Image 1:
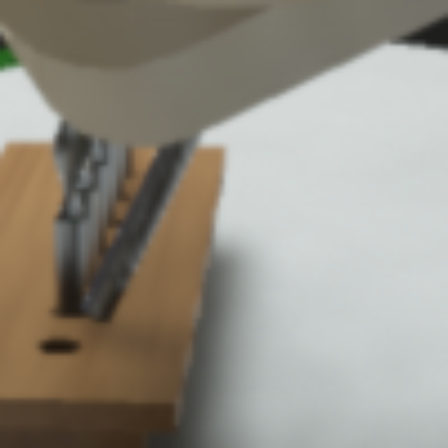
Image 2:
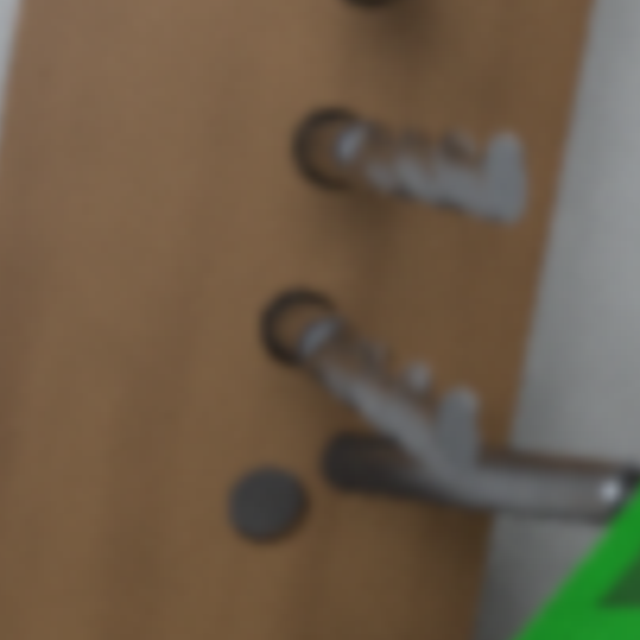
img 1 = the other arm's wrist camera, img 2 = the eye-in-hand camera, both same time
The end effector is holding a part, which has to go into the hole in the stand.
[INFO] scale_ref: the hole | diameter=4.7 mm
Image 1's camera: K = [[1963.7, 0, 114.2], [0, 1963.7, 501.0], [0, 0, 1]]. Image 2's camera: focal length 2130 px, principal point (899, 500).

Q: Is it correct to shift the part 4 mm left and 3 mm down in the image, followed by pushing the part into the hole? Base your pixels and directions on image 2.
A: Not yet. Tilt the part's tail end 27 deg left and 2 deg down in the image, pivoting on its leading end. Then make that move, and push it straight in.
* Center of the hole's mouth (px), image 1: (59, 346)
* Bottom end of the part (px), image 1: (94, 316)
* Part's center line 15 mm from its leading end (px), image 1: (156, 189)
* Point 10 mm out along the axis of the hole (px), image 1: (57, 255)
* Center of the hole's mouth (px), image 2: (268, 505)
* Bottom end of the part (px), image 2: (342, 461)
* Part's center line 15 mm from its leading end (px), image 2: (513, 481)
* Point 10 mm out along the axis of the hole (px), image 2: (294, 538)
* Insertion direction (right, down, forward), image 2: [-0.41, -0.18, 0.90]
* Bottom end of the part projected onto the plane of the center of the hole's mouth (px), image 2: (335, 456)
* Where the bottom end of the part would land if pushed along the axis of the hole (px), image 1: (94, 335)
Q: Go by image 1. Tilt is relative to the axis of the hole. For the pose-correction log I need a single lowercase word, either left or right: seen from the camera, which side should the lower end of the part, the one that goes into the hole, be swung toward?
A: right
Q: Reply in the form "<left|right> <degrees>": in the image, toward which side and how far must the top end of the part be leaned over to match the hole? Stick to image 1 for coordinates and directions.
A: left 26
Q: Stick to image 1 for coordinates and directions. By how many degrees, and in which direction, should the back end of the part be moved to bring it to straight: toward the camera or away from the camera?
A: 6°, toward the camera
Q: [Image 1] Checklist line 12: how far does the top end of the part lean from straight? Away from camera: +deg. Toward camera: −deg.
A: 6°
